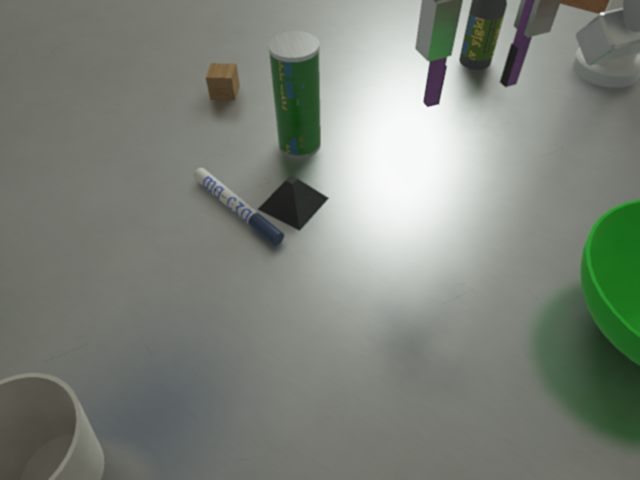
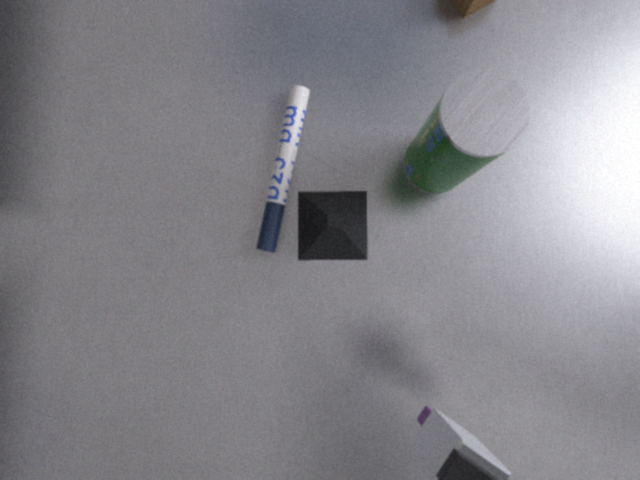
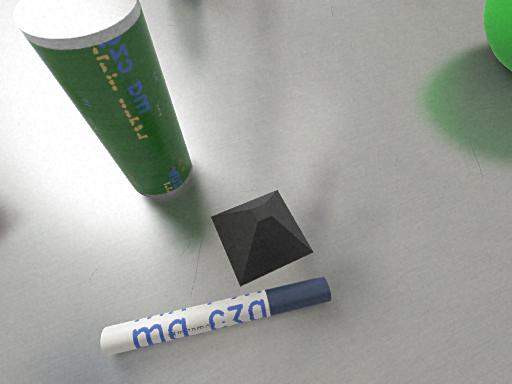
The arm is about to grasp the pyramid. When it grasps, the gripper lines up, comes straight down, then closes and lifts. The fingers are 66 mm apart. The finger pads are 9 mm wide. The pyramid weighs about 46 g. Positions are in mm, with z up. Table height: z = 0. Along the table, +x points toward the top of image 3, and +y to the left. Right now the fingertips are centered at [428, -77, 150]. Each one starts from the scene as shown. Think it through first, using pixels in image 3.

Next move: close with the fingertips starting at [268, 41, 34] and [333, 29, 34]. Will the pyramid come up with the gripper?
Open fingertips: [227, 256] and [247, 168]
Their height above the table: 34 mm
Way in: clear.
Between the pads: nothing. They close 2 mm short of it.
Answer: No

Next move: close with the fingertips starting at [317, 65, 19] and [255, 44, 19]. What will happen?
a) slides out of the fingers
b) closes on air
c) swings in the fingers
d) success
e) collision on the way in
Open fingertips: [198, 197] and [222, 284]
Their height above the table: 19 mm
Way in: clear.
Between the pads: nothing. They close 14 mm to the side of it.
Answer: b
